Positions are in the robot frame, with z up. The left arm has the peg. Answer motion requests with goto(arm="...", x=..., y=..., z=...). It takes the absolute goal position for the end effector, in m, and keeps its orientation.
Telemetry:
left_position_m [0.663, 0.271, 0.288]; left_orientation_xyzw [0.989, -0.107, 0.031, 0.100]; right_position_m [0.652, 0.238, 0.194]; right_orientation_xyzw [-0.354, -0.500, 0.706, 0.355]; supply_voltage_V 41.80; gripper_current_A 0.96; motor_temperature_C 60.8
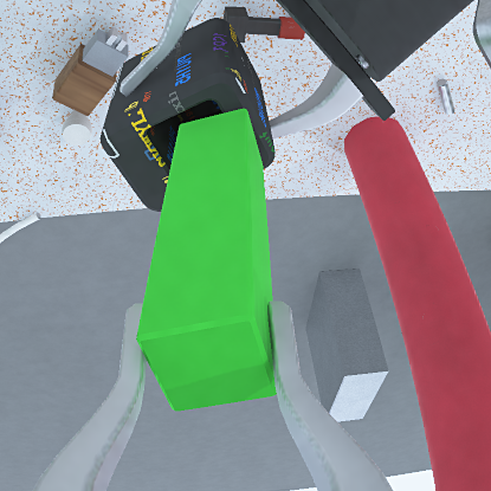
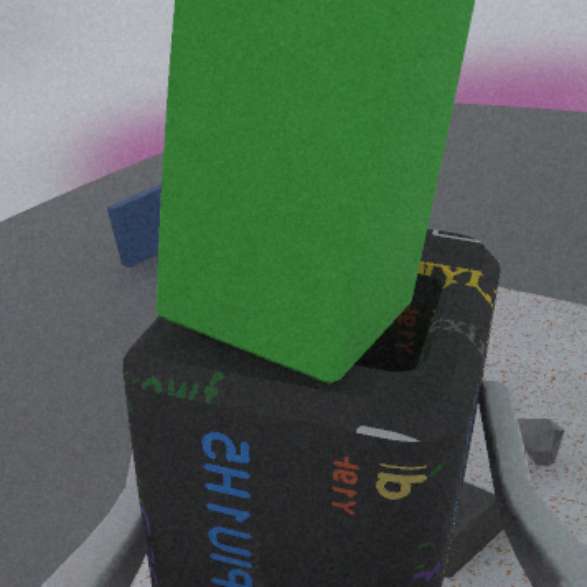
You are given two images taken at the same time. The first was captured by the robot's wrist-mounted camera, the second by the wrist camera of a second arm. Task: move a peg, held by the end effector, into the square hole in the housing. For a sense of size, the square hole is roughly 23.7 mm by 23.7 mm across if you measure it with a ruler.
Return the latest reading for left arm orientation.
[0.989, -0.107, 0.031, 0.100]
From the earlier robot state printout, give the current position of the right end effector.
[0.652, 0.238, 0.194]
